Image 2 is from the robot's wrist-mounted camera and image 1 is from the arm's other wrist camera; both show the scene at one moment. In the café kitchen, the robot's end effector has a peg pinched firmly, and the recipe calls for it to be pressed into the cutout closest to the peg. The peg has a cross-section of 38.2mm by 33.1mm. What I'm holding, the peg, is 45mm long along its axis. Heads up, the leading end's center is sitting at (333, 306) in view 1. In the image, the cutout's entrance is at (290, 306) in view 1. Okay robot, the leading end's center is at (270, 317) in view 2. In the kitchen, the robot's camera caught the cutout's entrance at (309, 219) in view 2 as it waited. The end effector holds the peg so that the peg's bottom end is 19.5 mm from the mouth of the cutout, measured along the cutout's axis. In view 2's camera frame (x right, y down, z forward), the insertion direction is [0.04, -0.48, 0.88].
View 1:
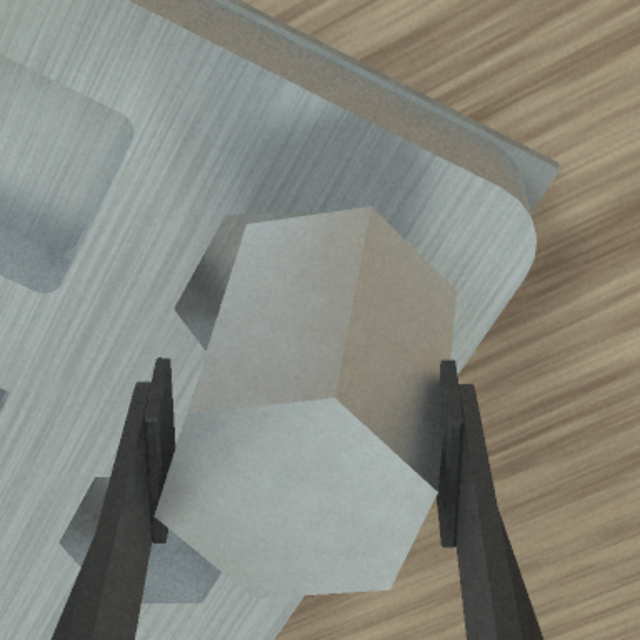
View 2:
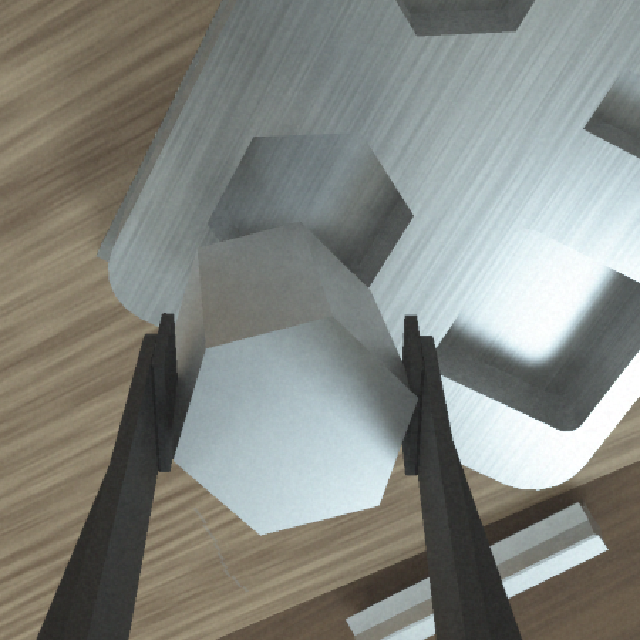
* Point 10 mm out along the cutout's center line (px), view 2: (310, 241)
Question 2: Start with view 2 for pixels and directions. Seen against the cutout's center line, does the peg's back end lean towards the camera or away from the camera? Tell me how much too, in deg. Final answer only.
Towards, 6 degrees
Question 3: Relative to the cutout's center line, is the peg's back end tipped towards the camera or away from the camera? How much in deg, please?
Towards, 6 degrees
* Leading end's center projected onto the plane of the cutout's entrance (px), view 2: (272, 270)
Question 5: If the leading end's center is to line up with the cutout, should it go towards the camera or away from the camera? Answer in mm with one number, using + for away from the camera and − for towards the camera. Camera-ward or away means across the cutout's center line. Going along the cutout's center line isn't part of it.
-10.9
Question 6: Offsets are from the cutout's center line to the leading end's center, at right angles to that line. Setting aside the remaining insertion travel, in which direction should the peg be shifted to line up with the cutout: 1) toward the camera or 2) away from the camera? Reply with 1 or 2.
1
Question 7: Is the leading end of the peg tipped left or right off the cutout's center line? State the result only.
Left
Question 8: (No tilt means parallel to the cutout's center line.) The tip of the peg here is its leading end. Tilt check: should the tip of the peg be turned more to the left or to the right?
right
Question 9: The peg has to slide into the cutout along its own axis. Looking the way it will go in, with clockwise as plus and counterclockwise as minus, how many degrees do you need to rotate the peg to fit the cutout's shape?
+11°
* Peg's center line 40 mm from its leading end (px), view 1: (297, 478)
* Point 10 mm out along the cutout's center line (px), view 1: (288, 335)
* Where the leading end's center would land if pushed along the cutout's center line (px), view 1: (335, 249)
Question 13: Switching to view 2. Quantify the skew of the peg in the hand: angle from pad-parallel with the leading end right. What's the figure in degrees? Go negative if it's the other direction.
-7
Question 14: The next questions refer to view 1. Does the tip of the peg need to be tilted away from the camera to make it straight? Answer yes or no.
yes
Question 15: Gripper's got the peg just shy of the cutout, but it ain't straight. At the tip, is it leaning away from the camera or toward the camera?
Toward
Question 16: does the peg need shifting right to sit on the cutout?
no
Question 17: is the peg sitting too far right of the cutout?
yes
